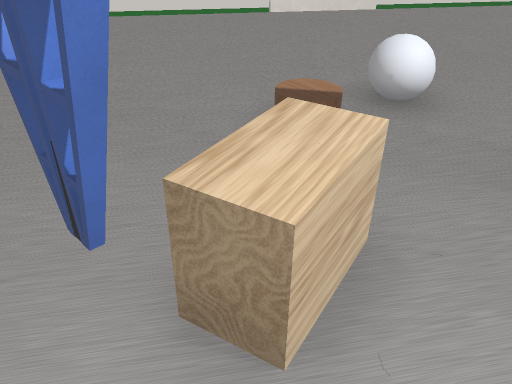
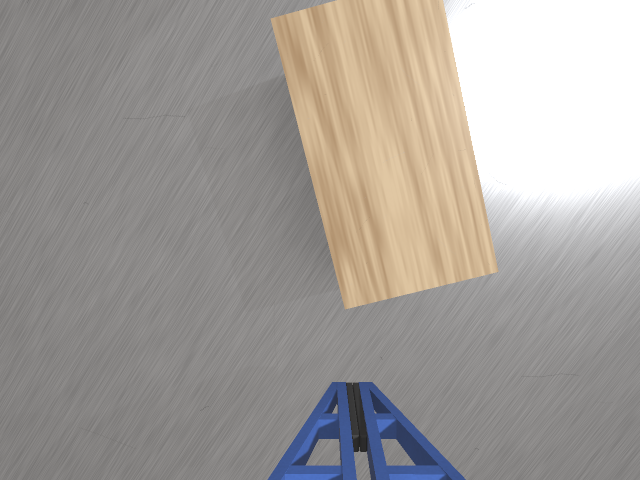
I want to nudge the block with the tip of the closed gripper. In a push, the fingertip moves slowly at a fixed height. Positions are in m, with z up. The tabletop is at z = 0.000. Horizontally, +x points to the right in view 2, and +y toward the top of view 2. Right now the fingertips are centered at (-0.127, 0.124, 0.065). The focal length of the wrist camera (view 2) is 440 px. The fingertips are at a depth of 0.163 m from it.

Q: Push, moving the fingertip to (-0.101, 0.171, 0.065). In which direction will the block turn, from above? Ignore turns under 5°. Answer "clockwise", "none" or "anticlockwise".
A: anticlockwise
